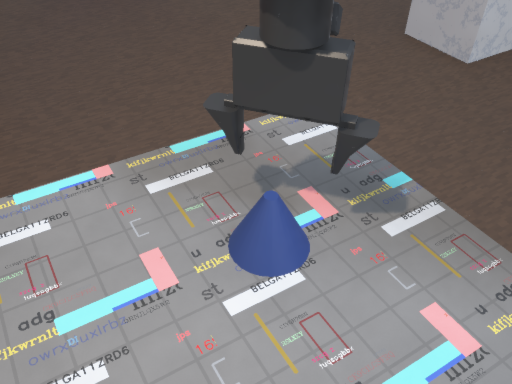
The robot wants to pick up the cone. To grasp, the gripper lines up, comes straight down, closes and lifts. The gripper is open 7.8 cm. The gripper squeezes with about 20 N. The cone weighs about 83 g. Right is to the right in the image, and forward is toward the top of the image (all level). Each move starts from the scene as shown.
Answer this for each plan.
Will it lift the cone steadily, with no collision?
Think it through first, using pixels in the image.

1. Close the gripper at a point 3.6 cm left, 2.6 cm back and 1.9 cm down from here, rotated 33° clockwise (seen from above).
Open fingertips: (216, 174) and (273, 224)
Their height above the table: 4.4 cm
Way in: clear.
The fingers overlap it by 1.2 cm from their tips.
They only catch its edge, so the first finger pushes it aside.
Answer: No.

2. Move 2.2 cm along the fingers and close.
Open fingertips: (242, 172) and (328, 190)
Their height above the table: 4.1 cm
Way in: clear.
Between the pads: nothing. They close 2.2 cm to the side of it.
Answer: No.
